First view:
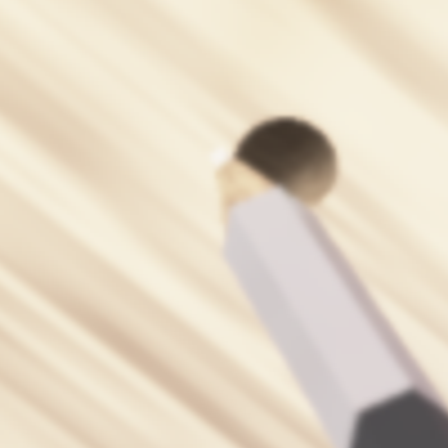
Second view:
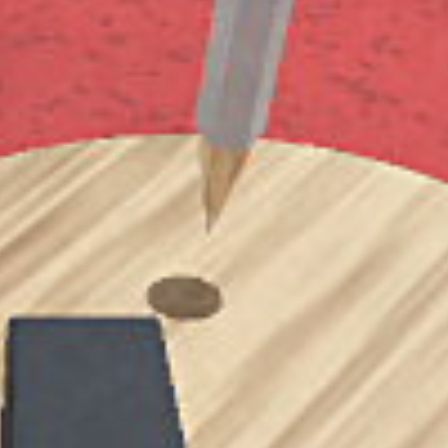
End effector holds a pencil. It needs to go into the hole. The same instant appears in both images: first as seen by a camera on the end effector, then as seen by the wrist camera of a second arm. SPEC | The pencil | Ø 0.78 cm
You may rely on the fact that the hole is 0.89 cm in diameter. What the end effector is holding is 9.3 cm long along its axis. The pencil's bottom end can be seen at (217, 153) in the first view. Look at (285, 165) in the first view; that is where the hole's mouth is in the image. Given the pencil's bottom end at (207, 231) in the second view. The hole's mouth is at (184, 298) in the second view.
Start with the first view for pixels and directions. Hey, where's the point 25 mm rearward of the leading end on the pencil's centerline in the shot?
(292, 270)
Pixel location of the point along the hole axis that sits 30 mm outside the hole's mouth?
(273, 319)
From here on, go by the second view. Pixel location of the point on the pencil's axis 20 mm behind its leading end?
(231, 113)
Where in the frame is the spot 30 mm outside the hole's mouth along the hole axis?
(200, 73)
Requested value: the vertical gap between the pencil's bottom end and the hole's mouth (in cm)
0.55
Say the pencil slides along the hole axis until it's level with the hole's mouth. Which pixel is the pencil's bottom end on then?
(204, 270)
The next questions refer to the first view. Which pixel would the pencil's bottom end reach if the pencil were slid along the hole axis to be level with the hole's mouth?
(221, 128)
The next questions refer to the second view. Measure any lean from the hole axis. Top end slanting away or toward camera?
toward
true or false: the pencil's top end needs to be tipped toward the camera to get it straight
false
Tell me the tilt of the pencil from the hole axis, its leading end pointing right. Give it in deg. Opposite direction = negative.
-4
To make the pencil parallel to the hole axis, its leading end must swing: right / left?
right
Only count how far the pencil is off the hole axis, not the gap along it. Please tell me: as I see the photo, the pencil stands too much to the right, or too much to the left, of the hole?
Too much to the right
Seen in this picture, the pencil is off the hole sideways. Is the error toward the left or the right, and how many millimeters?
Toward the right, 2.1 mm
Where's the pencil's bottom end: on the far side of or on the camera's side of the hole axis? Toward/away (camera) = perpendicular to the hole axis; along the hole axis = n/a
far side
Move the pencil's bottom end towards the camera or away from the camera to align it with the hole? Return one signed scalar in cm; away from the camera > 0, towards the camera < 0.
-0.60
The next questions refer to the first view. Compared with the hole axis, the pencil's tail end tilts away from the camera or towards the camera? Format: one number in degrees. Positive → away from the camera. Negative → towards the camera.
-3
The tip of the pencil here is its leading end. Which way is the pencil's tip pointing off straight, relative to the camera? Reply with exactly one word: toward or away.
away
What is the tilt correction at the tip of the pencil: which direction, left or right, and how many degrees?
Right, 15°
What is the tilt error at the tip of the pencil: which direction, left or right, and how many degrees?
Left, 15°
